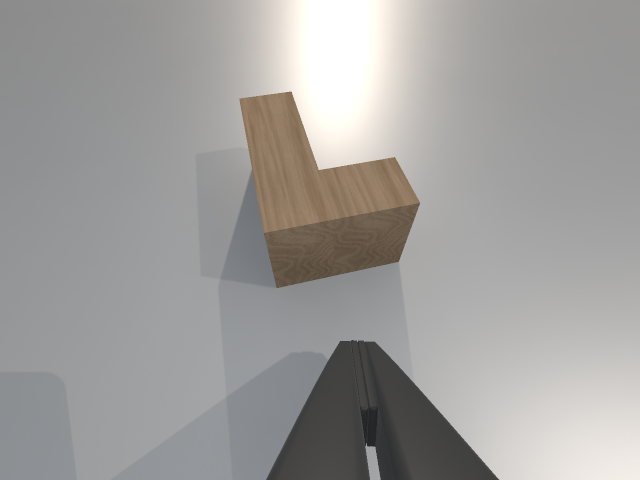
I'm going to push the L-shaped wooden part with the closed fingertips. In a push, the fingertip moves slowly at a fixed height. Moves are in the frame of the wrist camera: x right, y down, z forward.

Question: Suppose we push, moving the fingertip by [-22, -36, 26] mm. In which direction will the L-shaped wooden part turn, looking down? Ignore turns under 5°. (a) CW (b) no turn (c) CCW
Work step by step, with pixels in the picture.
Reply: The push goes from [356, 355] to [287, 232].
In the picture, it goes mostly up.
The center of mass is at [304, 193]. Projected to the push's height, it's at [305, 199].
The push's line passes left of the center of mass.
Pushing up, left of the center of mass, turns it clockwise.
Answer: a

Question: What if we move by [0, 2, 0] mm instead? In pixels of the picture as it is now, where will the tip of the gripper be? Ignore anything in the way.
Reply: [356, 362]

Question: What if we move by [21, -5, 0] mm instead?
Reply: [428, 336]

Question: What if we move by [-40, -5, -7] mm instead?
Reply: [210, 345]

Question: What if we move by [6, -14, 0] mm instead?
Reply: [378, 309]

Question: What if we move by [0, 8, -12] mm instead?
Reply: [361, 402]

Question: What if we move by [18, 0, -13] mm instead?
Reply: [434, 373]
